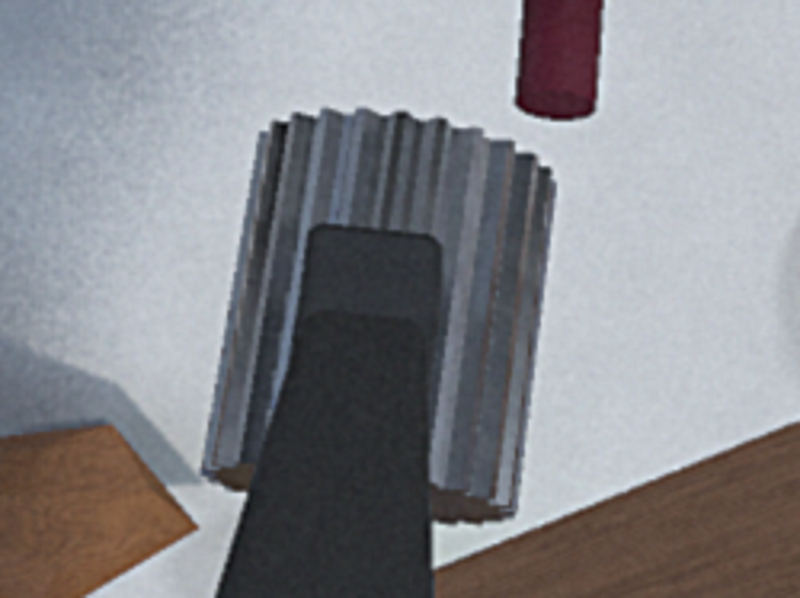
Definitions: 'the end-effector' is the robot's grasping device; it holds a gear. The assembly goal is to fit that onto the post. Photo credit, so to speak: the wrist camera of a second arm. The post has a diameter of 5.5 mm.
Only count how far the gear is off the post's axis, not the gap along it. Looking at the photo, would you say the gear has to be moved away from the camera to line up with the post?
No
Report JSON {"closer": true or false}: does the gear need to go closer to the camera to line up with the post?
{"closer": true}
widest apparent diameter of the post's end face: 83 px
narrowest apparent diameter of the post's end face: 31 px
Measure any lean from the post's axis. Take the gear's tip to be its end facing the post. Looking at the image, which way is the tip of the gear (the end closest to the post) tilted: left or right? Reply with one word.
right
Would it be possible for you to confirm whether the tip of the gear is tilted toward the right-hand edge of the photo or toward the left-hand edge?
It is tilted toward the right-hand edge.
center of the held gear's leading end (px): (408, 167)
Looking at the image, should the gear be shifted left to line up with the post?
No
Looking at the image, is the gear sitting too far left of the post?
Yes
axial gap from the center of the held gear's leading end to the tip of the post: 0.0034 m
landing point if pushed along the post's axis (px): (412, 119)
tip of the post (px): (555, 106)
